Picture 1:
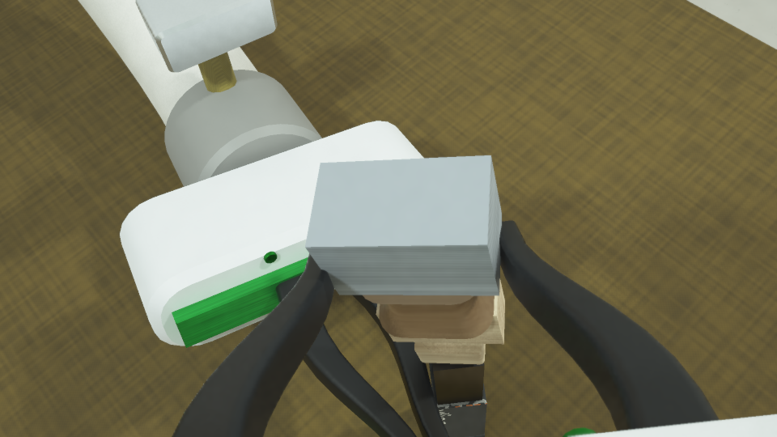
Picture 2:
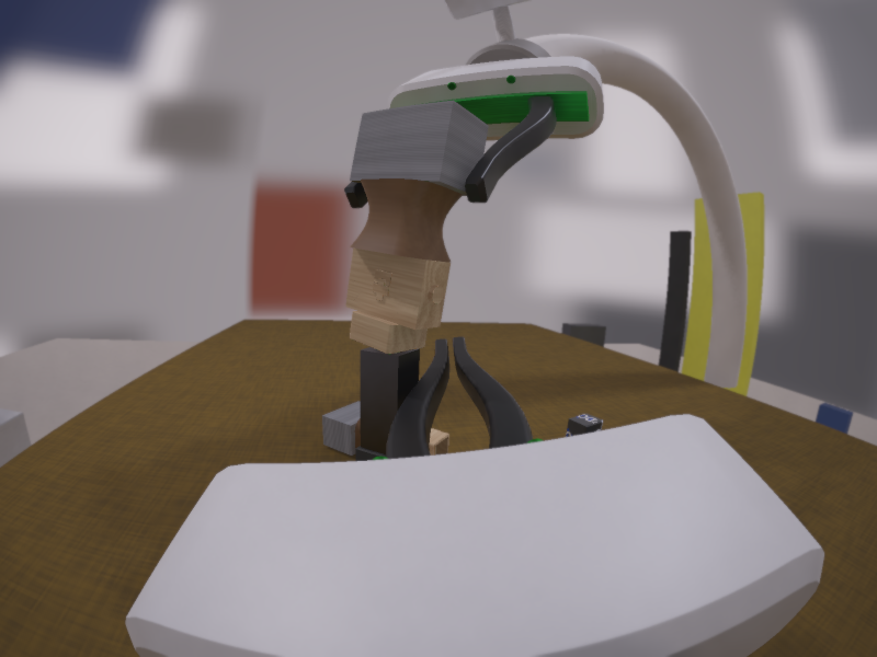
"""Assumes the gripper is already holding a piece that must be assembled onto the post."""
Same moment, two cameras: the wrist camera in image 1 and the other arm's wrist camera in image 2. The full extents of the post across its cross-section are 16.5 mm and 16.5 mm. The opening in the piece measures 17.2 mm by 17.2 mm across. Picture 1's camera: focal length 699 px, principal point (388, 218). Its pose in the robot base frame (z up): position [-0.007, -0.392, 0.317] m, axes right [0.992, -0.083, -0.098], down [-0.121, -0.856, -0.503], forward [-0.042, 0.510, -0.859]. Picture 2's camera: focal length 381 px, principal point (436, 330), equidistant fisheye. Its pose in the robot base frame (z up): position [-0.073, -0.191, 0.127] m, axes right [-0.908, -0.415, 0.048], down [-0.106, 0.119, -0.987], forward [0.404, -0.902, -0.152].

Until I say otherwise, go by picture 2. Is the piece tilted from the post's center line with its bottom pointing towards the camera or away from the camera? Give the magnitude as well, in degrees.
4° away

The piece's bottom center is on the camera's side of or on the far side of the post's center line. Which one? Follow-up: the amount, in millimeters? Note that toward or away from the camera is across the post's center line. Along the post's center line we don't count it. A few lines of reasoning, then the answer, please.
Picture 2: bottom at (387, 342), post at (390, 349)
Picture 1: bottom at (453, 332), post at (455, 343)
Let g be the gap along the axis, d the offset away from picture 2's camera, and s the offset to the right in picture 2
s ≈ -1.4 mm
In picture 2 it looks 2.3 mm out along the axis: 0.98 g + 0.21 d = 2.3
In picture 1 it looks 3.6 mm out along the axis: 0.34 g - 0.76 d - 0.56 s = 3.6
Solving: g = 2.9 mm, d = -2.4 mm
Answer: 2.4 mm to the camera's side

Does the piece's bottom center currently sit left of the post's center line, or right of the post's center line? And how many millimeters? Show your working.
Bottom at (387, 342), post at (390, 349)
Gap along the axis ≈ 2.9 mm
Pushed straight on, it lands at (386, 350)
Its miss has a component of 3.6 px left
Scale that way ≈ 2.67 px/mm
Offset = 3.6 / 2.67 = 1.3 mm
Answer: 1.3 mm left

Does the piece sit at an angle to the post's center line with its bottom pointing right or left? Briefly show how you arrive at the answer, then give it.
Bottom at (387, 342)
50 mm back along its center line: (407, 206)
If it were straight, that would be at (392, 206)
The difference has a component of 15.0 px right
At about 2.8 px/mm, that's 15.0 / 2.8 = 5.4 mm
Its rear end leans asin(5.4 / 50) = 6° that way, so its bottom points left
Answer: Left

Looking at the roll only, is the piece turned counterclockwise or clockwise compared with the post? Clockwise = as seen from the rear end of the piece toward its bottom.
Clockwise

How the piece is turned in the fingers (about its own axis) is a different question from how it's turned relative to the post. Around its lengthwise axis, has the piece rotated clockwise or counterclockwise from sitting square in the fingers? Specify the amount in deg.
11° clockwise

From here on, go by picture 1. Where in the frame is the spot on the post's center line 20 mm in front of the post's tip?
(454, 320)

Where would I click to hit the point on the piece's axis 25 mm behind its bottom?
(441, 303)

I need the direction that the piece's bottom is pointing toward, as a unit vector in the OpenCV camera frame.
[0.23, 0.49, 0.84]

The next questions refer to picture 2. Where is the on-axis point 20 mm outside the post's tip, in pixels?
(392, 296)

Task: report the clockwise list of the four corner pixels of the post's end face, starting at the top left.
(360, 350), (383, 343), (420, 348), (398, 356)

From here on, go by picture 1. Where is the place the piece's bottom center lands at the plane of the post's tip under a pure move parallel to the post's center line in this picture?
(454, 336)

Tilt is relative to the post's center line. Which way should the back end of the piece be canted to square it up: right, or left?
It should be canted right.

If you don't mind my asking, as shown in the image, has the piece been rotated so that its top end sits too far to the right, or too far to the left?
Its top end sits 8° too far to the left.

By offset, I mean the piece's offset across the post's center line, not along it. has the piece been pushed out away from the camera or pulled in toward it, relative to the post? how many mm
pushed out away from the camera, 2.7 mm
